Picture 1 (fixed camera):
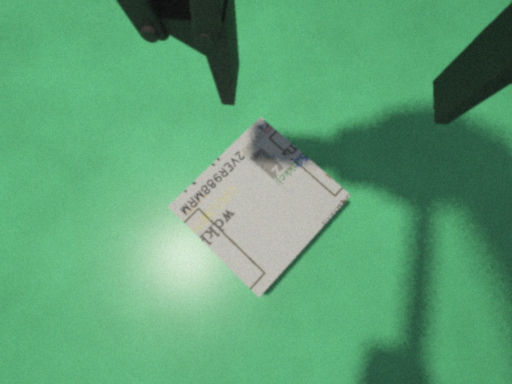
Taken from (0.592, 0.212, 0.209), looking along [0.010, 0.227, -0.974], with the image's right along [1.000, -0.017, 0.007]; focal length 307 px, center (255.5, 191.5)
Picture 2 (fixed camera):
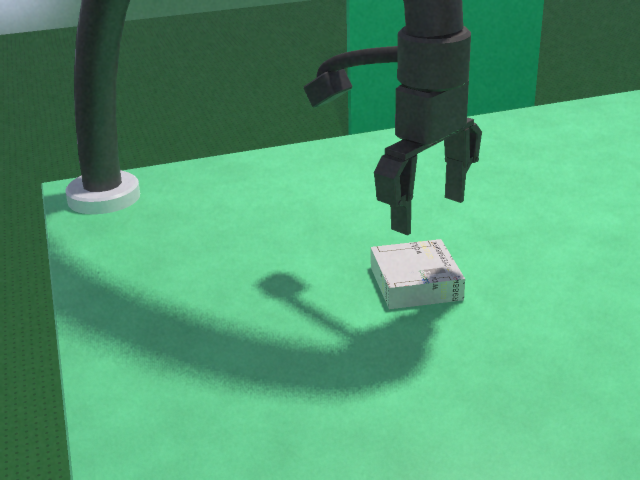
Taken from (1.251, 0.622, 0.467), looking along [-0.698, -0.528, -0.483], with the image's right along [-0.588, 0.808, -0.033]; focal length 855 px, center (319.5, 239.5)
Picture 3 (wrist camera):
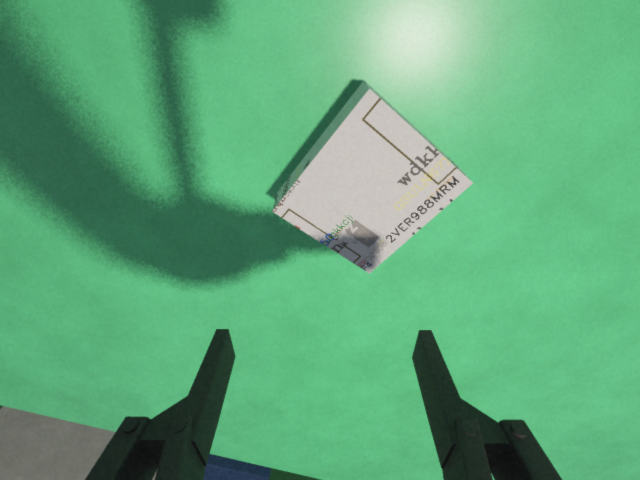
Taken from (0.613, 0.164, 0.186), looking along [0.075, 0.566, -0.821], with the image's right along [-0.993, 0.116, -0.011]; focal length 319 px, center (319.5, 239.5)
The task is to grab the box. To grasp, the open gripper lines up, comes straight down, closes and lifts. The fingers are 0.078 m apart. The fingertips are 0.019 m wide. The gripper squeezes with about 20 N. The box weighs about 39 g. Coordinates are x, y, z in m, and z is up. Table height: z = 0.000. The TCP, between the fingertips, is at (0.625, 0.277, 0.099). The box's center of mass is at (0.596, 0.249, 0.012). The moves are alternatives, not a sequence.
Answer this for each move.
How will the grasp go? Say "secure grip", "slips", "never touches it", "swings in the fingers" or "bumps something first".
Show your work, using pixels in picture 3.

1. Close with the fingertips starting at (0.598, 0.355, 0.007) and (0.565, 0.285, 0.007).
Open fingertips: (368, 306) and (416, 228)
Their height above the table: 0.007 m
Way in: a finger hits the box at (413, 234).
Answer: bumps something first

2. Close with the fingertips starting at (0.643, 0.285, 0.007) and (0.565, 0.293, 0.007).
Open fingertips: (299, 238) and (414, 239)
Their height above the table: 0.007 m
Way in: clear.
The fingers overlap it by 0.017 m from their tips.
They meet a corner or a slope.
That's too steep for friction to hold.
Answer: slips
